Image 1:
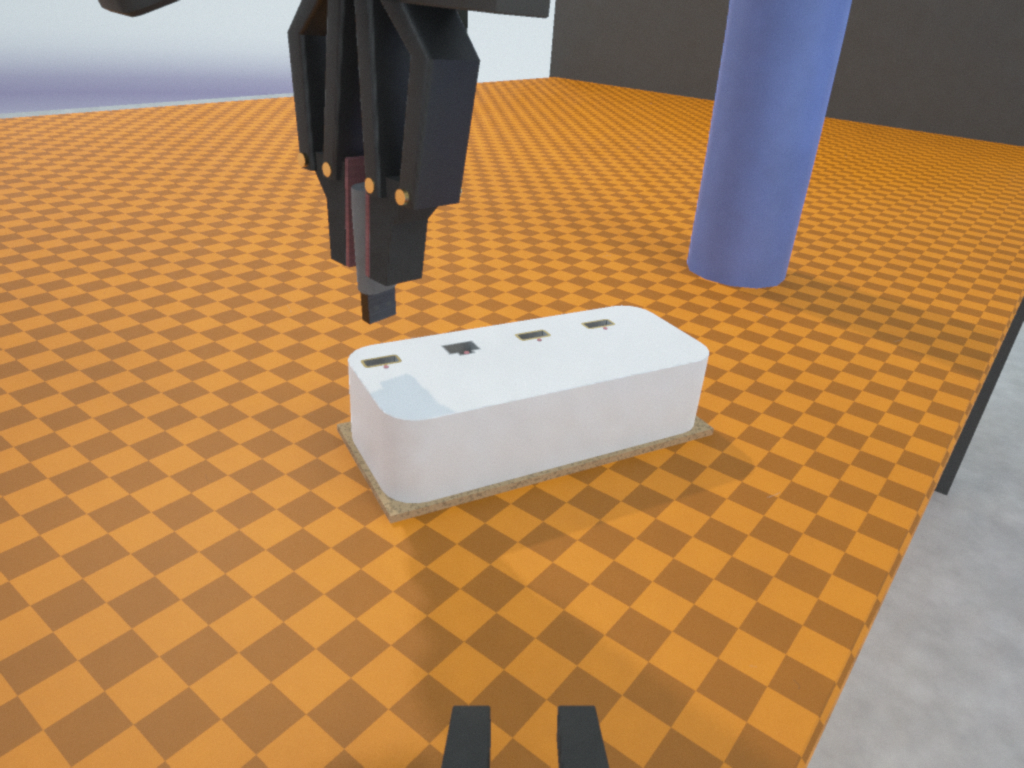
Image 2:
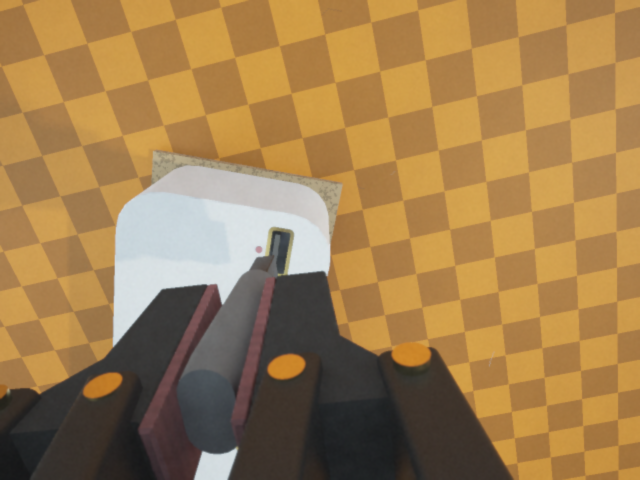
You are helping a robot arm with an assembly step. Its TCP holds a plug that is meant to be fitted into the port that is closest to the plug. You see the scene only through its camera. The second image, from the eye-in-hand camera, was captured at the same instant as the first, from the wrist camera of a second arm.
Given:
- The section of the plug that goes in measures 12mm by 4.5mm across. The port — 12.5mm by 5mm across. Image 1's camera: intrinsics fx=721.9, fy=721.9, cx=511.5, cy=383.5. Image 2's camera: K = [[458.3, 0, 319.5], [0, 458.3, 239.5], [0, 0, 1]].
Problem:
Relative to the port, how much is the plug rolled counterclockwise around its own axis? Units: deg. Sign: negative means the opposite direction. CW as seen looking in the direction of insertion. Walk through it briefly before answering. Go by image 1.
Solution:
Across its tip, its midline runs from [365, 322] to [392, 312]
Matched to the port, that would run from [363, 320] to [395, 314]
So it's rolled about 18° counterclockwise
Answer: +18
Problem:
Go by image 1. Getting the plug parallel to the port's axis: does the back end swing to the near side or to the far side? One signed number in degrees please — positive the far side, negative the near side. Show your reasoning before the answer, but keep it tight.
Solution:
If it were straight, the plug would be seen about 66° from end-on
It's seen about 61° from end-on
Its back end leans 66 - 61 = 5° to the near side, so its tip points to the far side
Answer: +5
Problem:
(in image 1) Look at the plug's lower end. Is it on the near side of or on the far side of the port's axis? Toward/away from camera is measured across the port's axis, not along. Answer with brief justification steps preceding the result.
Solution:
Image 1: tip at [379, 317], port at [381, 361]
Image 2: tip at [269, 279], port at [278, 252]
Let g be the gap along the axis, d the offset away from image 1's camera, and s the offset to the right in image 1
s ≈ -0.2 mm
In image 1 it looks 15.7 mm out along the axis: 0.89 g + 0.46 d = 15.7
In image 2 it looks -0.6 mm across the axis (right is positive): 0.97 d - 0.26 s = -0.6
Solving: g = 18.0 mm, d = -0.7 mm
Answer: near side
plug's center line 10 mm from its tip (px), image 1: [378, 292]
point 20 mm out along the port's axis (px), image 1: [379, 311]
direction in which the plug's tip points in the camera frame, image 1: [-0.05, 0.83, 0.56]
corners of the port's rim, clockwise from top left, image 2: [272, 229], [290, 232], [283, 274], [266, 271]
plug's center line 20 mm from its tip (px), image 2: [252, 318]
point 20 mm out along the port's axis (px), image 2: [270, 285]
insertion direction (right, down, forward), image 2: [0.00, -0.35, 0.94]
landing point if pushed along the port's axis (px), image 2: [276, 250]
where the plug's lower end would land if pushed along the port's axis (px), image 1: [380, 362]
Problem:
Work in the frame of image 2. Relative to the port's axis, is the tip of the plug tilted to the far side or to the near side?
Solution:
far side
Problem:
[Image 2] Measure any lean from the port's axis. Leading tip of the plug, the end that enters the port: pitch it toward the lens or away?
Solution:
Toward the lens
